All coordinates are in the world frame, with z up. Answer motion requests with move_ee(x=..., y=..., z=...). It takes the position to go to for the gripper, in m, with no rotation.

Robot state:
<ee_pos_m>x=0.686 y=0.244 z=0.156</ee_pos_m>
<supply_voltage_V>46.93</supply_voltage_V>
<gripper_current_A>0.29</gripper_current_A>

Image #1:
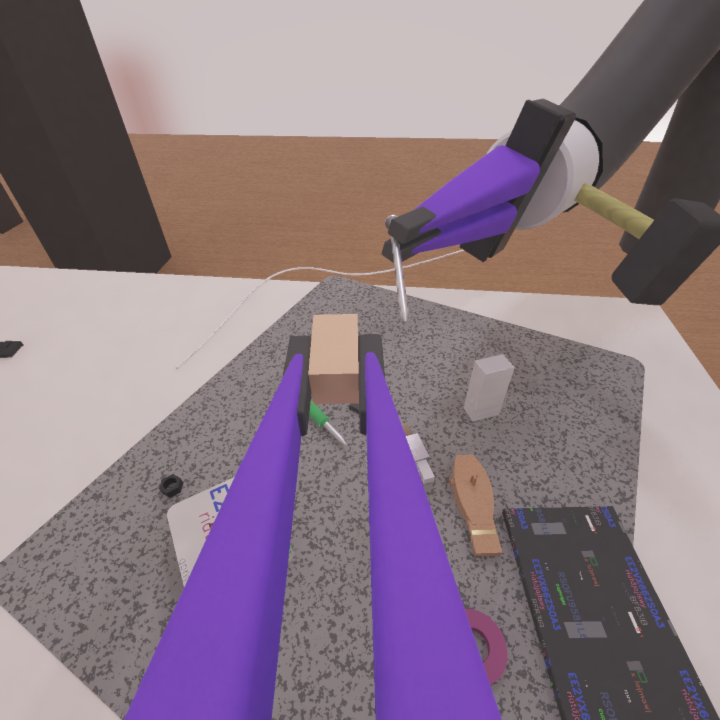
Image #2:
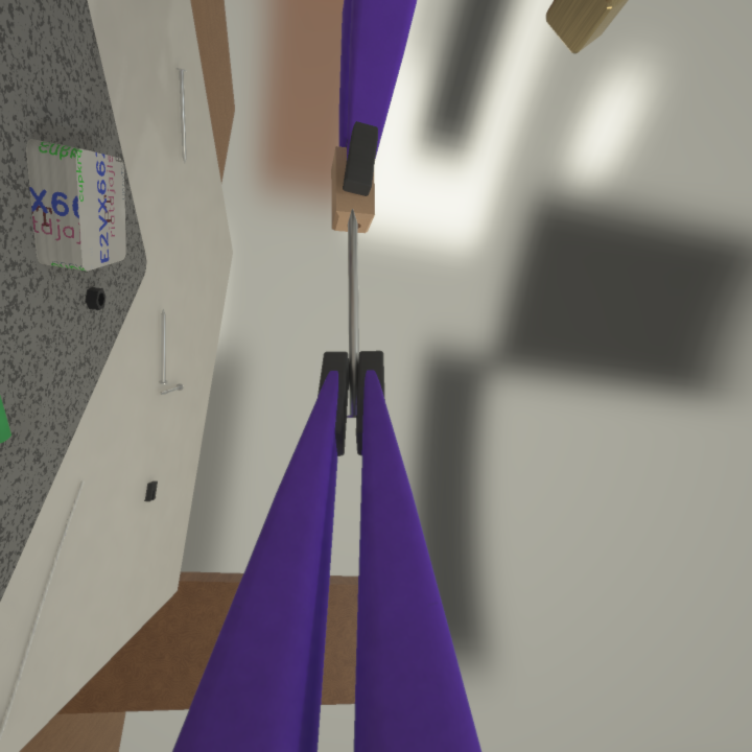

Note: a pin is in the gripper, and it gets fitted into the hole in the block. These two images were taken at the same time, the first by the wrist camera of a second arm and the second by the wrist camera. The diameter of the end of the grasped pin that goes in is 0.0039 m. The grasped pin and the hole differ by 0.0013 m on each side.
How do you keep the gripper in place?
move_ee(x=0.686, y=0.244, z=0.156)
